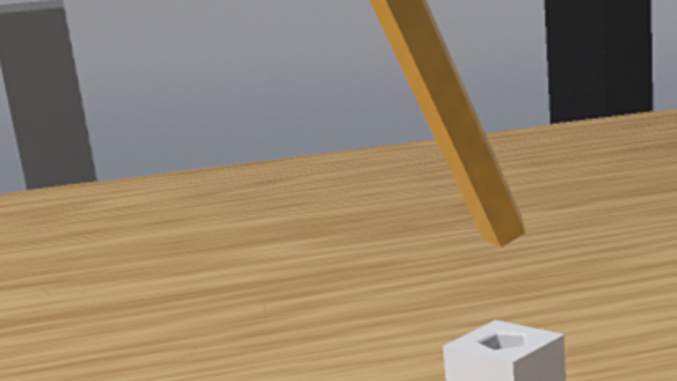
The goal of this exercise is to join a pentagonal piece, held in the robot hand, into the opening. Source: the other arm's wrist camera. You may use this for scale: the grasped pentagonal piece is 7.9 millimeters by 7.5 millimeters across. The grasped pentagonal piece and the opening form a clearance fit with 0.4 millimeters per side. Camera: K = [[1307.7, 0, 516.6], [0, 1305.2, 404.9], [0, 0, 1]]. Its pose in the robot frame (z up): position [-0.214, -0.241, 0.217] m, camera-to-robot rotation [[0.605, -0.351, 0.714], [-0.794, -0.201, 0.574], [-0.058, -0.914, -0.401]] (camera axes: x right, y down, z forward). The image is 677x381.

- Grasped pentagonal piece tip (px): (505,231)
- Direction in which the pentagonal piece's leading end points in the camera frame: [0.33, 0.65, 0.69]
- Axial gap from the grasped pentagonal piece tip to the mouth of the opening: 20.4 mm
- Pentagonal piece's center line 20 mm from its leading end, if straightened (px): (498,115)
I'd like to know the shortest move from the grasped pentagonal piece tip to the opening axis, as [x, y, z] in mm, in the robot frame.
[0.0, 2.0, 0.0]
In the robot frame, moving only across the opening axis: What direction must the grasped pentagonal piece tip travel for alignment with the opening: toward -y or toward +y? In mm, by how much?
2.0 mm +y
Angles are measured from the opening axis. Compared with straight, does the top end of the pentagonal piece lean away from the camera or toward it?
toward
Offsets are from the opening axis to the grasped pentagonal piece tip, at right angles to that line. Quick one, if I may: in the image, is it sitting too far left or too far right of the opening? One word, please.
right
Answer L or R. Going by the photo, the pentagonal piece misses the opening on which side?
R
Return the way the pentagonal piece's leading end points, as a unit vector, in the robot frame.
[0.46, 0.00, -0.89]
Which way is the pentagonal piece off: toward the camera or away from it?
Toward the camera, 1.3 mm.
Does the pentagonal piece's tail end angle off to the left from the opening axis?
Yes
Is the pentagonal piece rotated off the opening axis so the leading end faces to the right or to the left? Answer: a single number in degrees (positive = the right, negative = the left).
17
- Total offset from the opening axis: 2.0 mm
